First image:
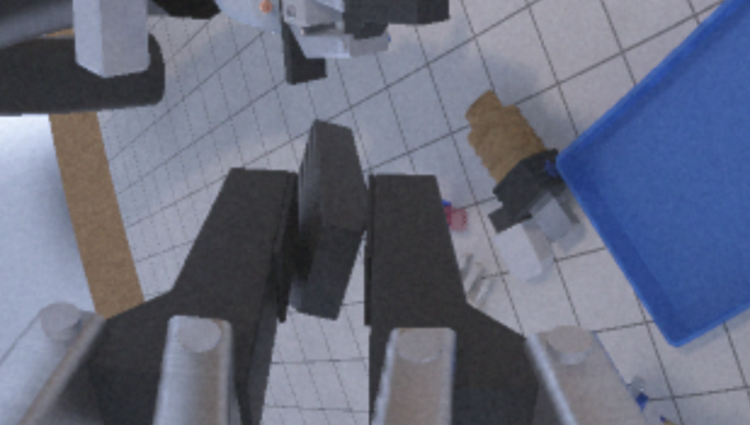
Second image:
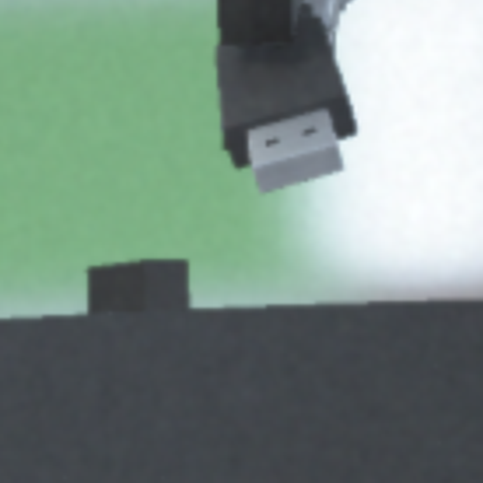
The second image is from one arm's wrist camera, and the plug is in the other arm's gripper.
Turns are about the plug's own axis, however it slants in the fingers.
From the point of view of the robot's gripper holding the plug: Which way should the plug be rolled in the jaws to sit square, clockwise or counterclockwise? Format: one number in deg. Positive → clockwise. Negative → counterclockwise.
-15
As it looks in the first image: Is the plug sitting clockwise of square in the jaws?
Yes
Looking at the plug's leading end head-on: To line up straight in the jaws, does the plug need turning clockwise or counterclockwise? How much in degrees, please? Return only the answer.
Clockwise, 15°
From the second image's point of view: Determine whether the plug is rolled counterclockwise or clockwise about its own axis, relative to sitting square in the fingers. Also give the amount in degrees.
Counterclockwise, 15°
